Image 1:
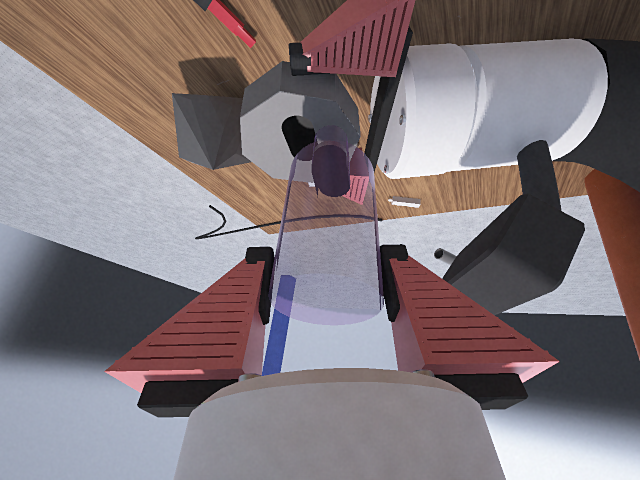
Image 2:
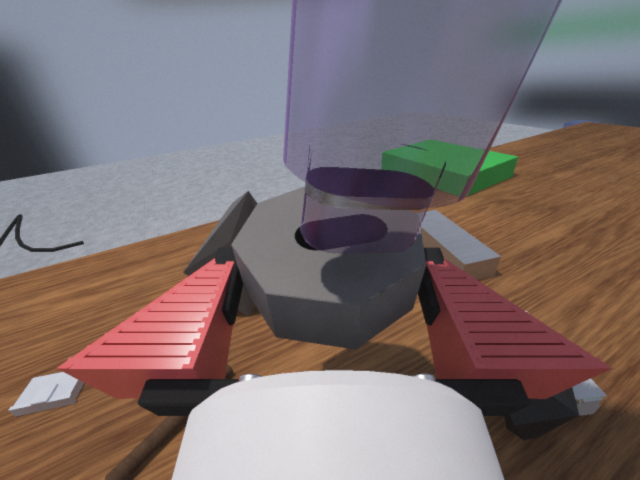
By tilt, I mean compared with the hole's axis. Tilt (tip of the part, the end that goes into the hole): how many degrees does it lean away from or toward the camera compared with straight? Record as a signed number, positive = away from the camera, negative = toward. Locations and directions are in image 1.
9°

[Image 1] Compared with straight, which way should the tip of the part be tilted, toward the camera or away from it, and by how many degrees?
Toward the camera, 9°

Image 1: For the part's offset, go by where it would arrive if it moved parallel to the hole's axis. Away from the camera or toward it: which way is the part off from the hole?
toward

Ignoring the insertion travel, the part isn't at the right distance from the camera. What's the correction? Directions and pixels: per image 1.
Move it farther from the camera.

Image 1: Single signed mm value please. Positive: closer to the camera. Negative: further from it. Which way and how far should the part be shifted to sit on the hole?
-3.1

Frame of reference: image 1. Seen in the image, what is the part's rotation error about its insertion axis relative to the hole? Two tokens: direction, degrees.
clockwise 2

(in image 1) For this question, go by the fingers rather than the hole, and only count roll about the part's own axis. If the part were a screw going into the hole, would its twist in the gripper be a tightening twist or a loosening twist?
It would be a loosening twist of 9 degrees.

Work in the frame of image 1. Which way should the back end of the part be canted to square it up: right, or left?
It should be canted right.

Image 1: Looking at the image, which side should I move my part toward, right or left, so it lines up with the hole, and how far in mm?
Left, 16.0 mm
